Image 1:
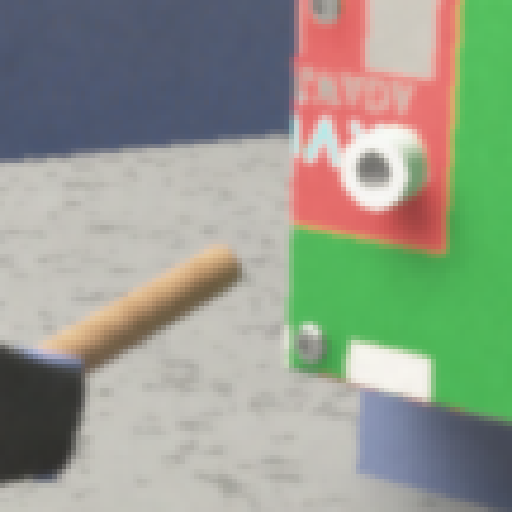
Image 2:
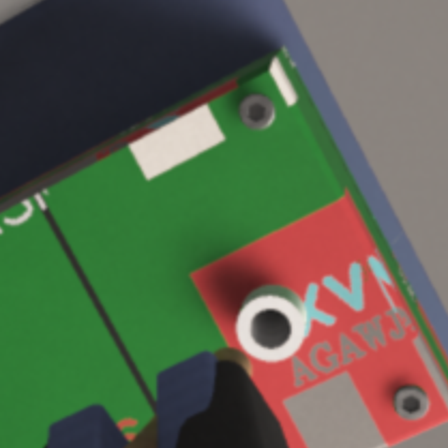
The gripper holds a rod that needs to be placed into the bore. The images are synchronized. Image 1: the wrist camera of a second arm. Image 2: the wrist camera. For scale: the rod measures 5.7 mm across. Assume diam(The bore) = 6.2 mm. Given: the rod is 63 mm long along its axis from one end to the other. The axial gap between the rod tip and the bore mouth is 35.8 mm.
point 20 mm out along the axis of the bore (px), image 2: x=260, y=370
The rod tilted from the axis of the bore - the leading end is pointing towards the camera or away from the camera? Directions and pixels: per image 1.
towards
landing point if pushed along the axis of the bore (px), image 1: x=370, y=211
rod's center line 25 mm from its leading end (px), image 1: x=93, y=343
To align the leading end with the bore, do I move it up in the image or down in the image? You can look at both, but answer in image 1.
up
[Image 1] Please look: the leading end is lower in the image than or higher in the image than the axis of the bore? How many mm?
lower, 5.1 mm
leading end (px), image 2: x=229, y=369
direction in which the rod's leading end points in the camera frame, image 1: [0.51, -0.30, 0.81]
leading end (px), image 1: x=223, y=267
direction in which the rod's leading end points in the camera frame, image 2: [0.22, -0.09, 0.97]
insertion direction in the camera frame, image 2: [0.16, -0.21, 0.96]
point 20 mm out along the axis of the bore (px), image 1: x=294, y=198
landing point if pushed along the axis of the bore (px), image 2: x=252, y=295
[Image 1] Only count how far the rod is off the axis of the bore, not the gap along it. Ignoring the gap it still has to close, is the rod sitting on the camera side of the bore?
No
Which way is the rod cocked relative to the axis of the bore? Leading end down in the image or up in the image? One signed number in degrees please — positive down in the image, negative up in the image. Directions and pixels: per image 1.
-7
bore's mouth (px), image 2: x=270, y=328
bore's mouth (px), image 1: x=373, y=171
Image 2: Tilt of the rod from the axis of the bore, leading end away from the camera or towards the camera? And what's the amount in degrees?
Can't tell exactly from this view: probably between 25° towards and 21° away. I'd look again from closer, or from another side.
